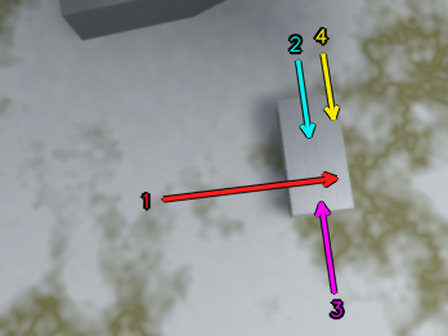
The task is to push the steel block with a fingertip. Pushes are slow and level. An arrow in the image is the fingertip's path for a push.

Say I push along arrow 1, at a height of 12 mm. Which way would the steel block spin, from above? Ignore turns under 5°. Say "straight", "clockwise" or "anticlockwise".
anticlockwise
